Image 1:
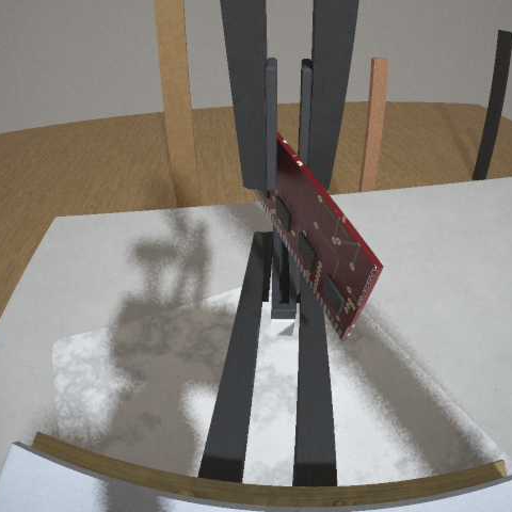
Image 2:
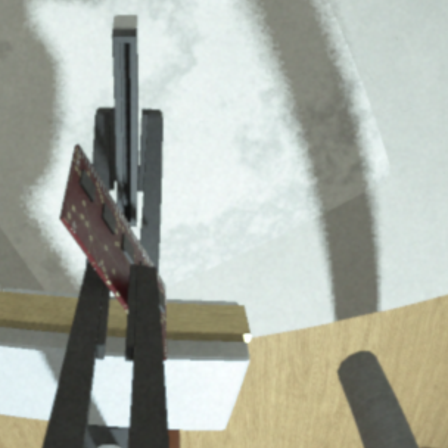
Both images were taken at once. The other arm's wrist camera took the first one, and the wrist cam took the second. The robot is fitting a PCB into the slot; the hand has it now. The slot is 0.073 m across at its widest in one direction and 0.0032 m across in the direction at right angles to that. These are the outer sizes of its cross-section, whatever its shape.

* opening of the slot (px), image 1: (283, 218)
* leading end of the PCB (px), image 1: (286, 242)
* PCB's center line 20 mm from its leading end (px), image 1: (288, 196)
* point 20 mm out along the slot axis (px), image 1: (285, 180)
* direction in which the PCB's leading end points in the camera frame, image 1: [0.04, 0.72, 0.69]
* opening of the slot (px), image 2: (126, 143)
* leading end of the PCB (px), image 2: (126, 223)
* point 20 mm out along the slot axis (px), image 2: (125, 177)
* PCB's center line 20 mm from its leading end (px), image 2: (123, 264)
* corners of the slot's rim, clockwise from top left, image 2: (119, 42), (130, 42), (131, 222), (122, 222)
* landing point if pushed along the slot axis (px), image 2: (127, 195)
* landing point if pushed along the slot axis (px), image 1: (284, 269)

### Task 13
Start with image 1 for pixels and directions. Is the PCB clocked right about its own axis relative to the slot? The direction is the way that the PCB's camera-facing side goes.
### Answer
yes

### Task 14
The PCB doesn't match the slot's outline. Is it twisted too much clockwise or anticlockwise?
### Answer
anticlockwise

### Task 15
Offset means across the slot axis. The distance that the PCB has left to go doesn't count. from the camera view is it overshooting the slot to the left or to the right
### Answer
to the right

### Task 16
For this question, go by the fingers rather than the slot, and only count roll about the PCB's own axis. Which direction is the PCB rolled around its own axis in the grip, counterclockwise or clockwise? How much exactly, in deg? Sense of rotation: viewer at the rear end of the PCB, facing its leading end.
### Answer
28° counterclockwise

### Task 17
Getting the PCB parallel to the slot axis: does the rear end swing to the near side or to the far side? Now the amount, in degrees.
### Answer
0°

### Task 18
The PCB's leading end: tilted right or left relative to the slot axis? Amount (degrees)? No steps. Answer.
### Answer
0°

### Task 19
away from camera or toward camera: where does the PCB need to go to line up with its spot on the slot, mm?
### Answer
away from camera, 23 mm

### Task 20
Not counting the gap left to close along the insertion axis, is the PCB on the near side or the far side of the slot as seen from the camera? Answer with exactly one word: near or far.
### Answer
near
